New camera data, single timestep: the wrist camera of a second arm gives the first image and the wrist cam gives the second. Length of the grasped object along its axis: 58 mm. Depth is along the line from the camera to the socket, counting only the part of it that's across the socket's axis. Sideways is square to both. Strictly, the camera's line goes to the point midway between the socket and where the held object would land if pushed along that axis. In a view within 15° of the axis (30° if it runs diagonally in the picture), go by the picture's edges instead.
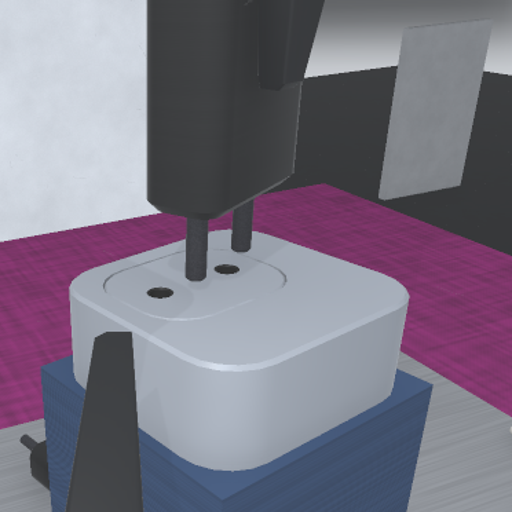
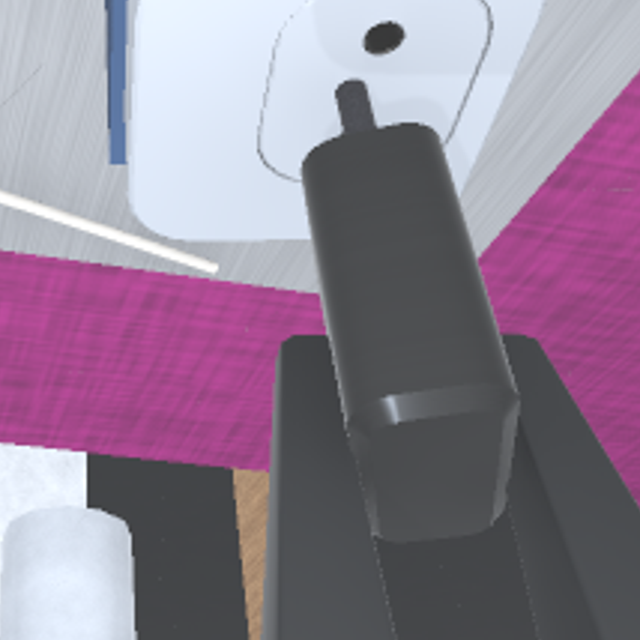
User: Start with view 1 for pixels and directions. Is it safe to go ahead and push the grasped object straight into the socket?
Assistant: Not yet. Twist the grasped object 16° clockwise, as seen from its rear end. Shift the grasped object 5.1 mm to the left and 3.6 mm nearer to the camera. Then push it straight in.
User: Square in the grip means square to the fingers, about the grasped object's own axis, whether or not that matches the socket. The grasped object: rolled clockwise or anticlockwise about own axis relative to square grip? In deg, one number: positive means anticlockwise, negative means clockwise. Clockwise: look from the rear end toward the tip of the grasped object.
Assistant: +16
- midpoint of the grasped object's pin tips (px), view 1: [219, 263]
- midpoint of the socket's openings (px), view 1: [194, 280]
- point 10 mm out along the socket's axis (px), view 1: [195, 236]
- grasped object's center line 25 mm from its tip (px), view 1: [224, 147]
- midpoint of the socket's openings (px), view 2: [367, 93]
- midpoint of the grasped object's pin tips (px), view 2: [354, 137]
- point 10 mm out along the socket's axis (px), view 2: [379, 141]
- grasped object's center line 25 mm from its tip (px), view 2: [384, 266]
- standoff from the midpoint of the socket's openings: 2.5 mm
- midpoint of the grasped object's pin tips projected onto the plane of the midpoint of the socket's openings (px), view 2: [351, 125]
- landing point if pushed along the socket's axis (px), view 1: [218, 274]
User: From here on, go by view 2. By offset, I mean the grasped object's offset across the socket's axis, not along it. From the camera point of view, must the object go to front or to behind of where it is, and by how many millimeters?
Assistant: To front, 5.3 mm
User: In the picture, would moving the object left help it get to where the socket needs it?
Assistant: No
